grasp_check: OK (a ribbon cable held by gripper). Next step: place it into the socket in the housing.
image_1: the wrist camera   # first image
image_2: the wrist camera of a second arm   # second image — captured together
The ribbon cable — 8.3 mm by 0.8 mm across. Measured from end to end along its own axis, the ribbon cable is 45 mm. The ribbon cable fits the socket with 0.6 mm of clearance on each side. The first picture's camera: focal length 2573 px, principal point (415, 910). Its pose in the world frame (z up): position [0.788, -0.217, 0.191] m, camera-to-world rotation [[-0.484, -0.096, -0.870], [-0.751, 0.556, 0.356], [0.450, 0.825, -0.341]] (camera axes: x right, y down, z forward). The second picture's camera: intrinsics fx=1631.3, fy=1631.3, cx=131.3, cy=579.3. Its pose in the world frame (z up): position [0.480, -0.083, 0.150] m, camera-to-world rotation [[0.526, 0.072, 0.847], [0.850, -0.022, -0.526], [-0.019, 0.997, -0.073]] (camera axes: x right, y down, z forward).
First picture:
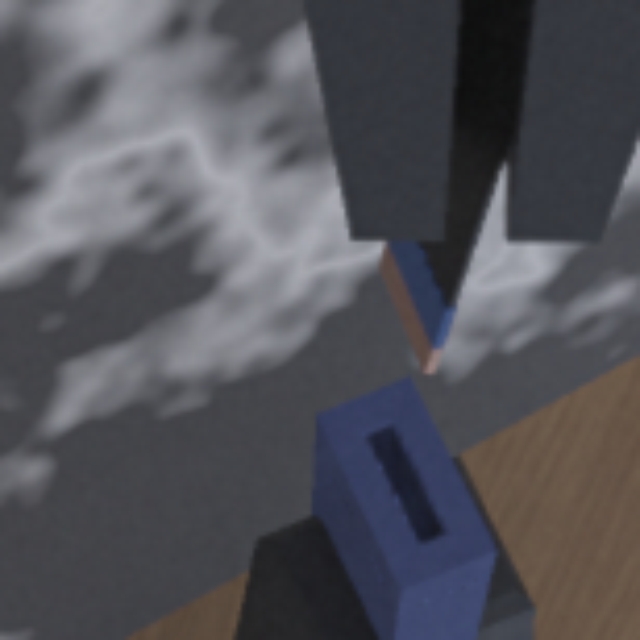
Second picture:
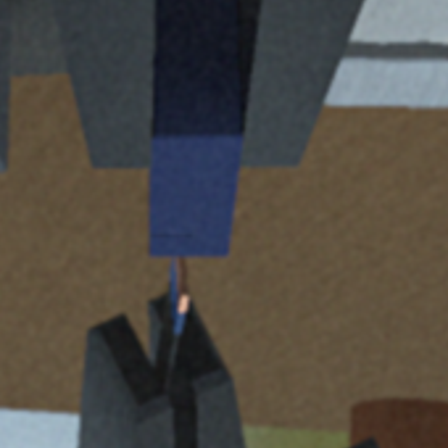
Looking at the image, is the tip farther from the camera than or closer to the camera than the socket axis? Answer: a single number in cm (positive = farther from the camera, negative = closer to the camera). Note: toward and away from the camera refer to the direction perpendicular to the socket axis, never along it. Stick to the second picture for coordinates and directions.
0.23
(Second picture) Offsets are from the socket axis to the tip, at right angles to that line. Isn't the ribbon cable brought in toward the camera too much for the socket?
No
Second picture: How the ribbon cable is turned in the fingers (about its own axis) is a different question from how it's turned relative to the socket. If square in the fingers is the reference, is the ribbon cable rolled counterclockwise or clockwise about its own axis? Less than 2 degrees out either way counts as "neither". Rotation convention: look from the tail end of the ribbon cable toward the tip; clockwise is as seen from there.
counterclockwise
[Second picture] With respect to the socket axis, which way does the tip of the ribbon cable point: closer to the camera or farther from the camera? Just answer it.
farther
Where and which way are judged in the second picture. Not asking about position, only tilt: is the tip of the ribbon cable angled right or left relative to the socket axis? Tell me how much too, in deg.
right, 4 degrees
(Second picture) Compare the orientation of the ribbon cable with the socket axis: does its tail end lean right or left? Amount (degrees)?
left, 4 degrees
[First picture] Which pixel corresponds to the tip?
(406, 319)
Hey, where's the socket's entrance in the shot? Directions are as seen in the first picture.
(406, 482)
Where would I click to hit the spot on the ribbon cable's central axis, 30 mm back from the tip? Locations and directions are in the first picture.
(477, 86)
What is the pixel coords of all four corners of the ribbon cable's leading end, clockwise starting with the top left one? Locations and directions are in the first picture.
(378, 266), (389, 263), (435, 372), (424, 375)
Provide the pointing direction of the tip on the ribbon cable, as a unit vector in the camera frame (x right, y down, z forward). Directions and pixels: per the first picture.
[-0.13, 0.21, 0.97]
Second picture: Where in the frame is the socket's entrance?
(187, 187)
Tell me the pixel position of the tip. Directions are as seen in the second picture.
(182, 264)
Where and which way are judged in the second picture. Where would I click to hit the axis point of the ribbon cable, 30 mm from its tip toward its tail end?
(162, 368)
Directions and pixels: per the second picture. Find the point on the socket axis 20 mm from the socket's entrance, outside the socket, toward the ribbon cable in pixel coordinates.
(182, 270)
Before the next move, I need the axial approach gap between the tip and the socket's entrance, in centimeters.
2.33 cm
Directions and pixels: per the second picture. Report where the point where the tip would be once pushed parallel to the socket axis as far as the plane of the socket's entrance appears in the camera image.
(189, 166)
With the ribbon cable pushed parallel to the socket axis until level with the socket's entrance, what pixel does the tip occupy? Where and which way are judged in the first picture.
(390, 457)
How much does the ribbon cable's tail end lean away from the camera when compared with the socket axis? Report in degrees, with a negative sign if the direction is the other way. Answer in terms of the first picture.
0
